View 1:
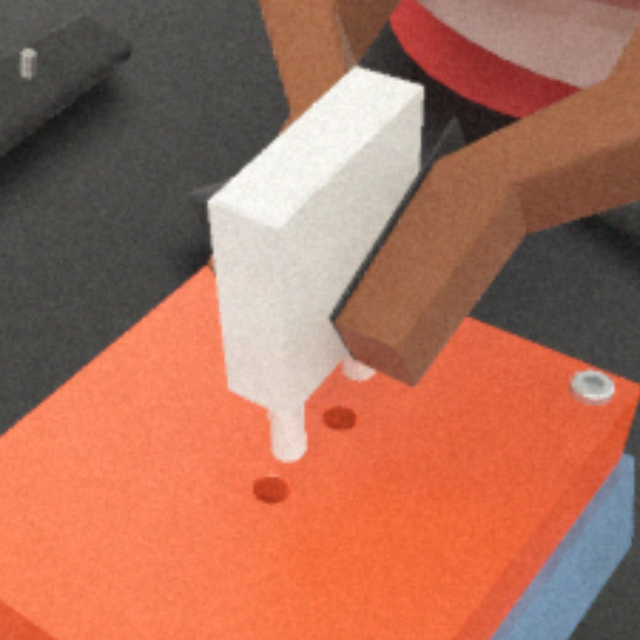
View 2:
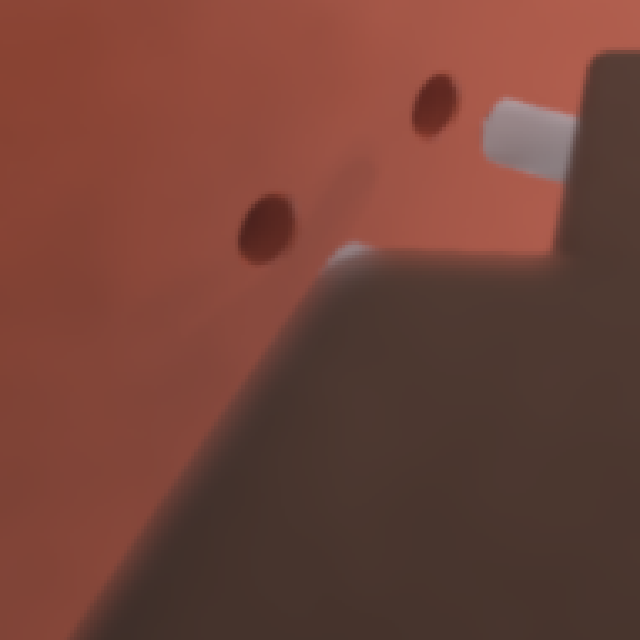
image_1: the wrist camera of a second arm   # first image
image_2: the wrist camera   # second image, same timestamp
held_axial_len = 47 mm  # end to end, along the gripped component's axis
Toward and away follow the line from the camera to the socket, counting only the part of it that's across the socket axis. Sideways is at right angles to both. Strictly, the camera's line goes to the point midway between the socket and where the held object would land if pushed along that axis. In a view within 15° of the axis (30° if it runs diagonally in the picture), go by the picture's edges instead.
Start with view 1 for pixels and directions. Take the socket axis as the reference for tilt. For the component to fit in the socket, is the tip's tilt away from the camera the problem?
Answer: Yes
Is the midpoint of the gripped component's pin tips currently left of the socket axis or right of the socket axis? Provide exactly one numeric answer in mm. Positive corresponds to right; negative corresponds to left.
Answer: 2.4
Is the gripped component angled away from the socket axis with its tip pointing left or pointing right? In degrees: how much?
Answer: right, 2°
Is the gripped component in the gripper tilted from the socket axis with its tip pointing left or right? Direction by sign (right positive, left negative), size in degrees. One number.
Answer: 2
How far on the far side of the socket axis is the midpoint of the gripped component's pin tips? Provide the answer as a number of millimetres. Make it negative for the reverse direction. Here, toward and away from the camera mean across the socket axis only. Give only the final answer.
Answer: 0.7
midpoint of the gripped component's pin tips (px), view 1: (324, 410)
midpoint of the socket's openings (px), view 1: (306, 451)
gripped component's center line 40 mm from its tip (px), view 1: (319, 188)
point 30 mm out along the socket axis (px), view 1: (310, 293)
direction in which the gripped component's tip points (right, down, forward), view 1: [0.16, 0.67, 0.72]
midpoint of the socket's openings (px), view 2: (358, 166)
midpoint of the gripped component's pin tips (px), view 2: (421, 197)
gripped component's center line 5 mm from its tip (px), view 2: (483, 218)
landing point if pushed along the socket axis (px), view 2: (336, 160)
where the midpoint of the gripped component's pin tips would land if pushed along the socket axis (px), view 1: (323, 448)
